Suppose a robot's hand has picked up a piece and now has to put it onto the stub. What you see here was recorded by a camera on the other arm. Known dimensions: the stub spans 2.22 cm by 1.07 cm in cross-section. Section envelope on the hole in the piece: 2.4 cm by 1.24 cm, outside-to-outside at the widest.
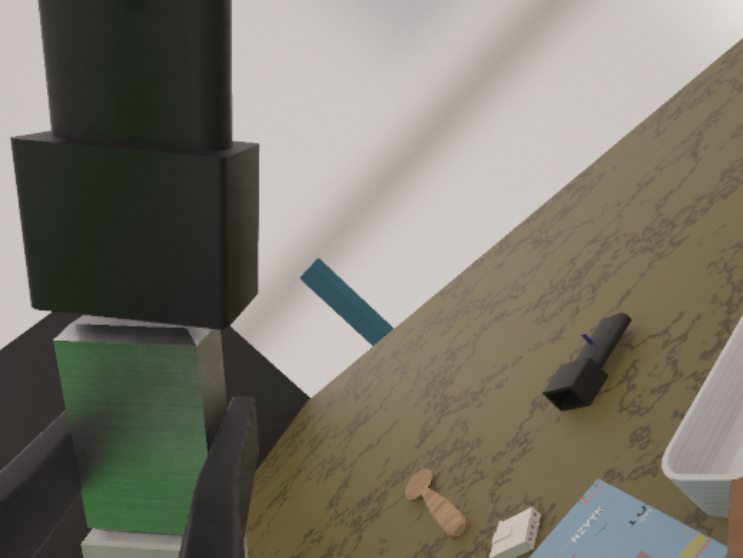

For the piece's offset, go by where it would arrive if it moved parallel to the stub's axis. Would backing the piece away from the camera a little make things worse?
No

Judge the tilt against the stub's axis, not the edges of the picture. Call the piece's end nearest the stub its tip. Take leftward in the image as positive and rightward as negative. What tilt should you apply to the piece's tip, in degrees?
-4°

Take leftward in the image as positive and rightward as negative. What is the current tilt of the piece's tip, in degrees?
4°

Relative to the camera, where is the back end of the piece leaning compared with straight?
Toward the camera

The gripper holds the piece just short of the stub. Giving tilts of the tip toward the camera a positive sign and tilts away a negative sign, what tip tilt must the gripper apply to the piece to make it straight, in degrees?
+2°

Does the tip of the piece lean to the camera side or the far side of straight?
It leans to the far side, by 2°.

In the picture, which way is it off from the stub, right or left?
right

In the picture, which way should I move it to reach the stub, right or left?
left
